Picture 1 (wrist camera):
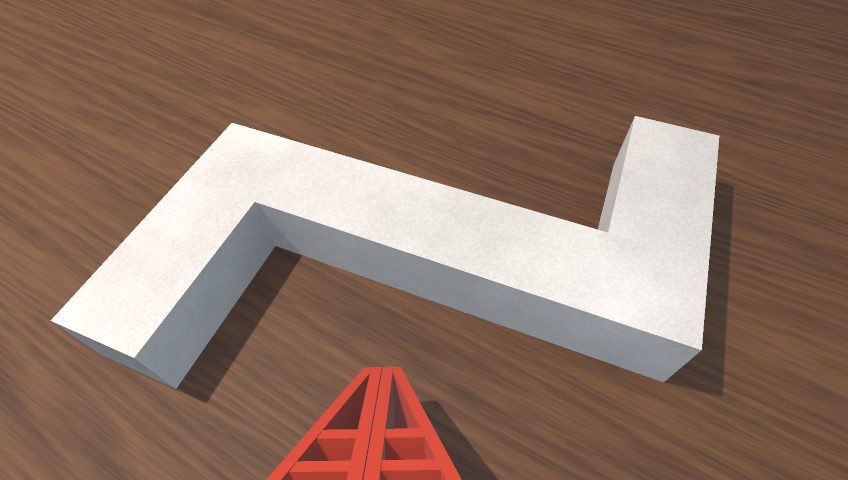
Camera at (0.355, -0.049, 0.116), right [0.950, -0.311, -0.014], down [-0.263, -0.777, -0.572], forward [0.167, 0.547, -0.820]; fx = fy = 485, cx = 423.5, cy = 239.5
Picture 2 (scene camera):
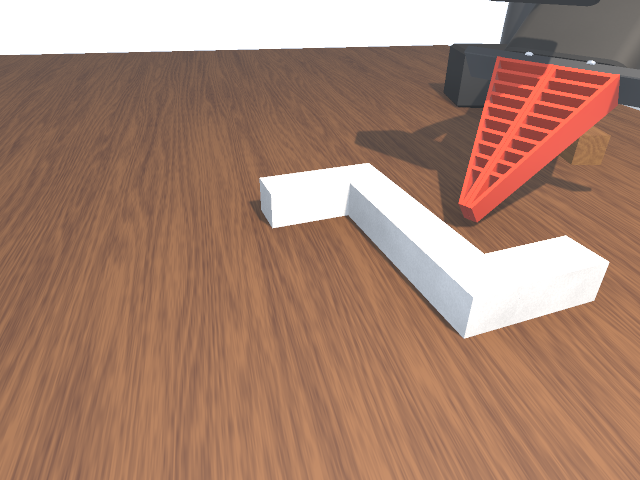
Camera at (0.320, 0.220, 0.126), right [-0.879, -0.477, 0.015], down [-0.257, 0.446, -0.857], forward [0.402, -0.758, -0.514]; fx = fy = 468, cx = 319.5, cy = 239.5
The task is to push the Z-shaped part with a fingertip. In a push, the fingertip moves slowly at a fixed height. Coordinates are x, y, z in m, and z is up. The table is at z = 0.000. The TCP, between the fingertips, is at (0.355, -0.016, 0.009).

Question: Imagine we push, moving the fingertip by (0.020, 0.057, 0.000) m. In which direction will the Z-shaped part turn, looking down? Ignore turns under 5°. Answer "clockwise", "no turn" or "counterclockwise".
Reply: clockwise
